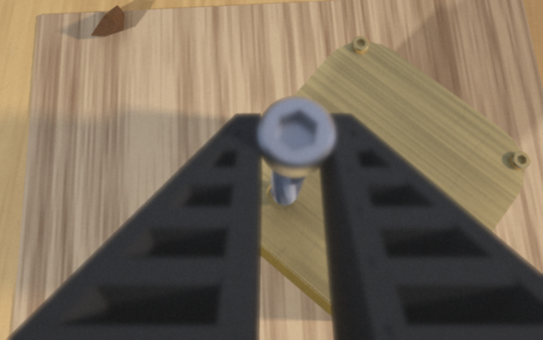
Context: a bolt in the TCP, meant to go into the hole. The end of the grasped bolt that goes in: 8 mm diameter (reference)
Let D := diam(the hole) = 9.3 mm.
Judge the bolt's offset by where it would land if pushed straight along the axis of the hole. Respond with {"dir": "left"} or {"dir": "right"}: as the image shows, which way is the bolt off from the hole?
{"dir": "right"}

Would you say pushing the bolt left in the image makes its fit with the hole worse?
No

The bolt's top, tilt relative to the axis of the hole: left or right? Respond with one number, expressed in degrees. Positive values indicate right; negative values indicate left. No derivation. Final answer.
0
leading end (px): (284, 192)
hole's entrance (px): (282, 194)
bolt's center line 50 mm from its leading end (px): (294, 140)
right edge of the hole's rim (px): (297, 194)
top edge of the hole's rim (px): (282, 179)
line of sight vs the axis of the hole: 10°
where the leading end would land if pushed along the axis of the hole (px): (284, 193)
